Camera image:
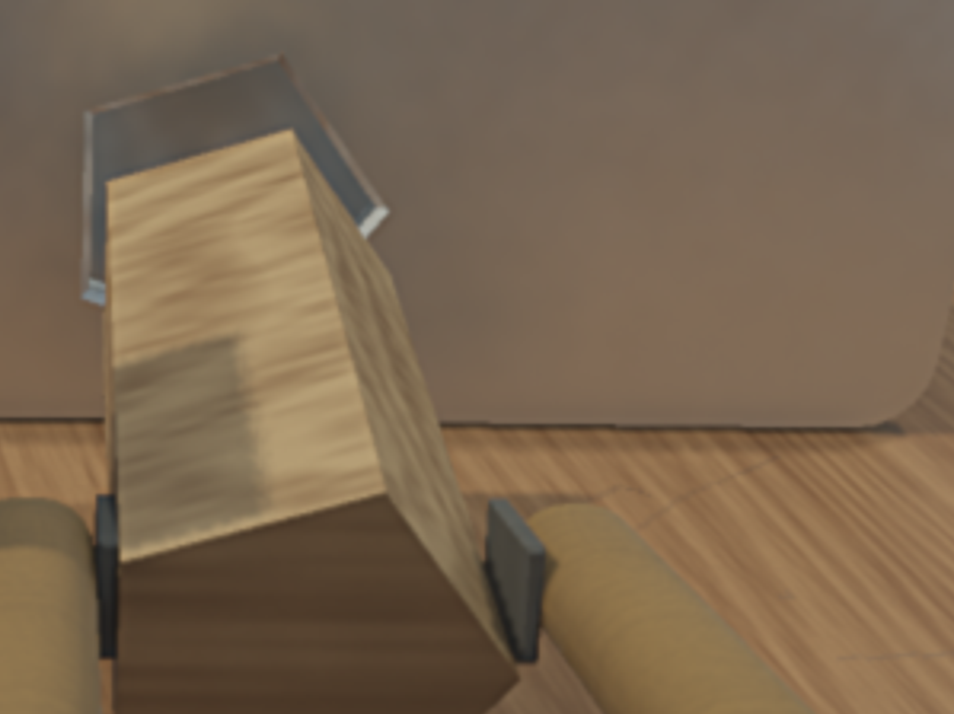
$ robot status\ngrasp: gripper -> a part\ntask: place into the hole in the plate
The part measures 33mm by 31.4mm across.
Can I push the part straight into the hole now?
Yes. It's lined up and straight, so push it straight in.
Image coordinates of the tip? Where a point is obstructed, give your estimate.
(233, 272)
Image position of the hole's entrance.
(220, 208)
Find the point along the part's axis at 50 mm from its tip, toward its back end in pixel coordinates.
(268, 491)
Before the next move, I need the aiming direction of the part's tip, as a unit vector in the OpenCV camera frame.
[-0.02, -0.48, 0.88]
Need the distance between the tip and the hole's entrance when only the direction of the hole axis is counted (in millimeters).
18 mm
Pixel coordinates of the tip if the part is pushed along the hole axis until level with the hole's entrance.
(222, 210)
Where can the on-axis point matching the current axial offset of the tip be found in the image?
(230, 269)
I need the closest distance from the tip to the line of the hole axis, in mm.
0 mm
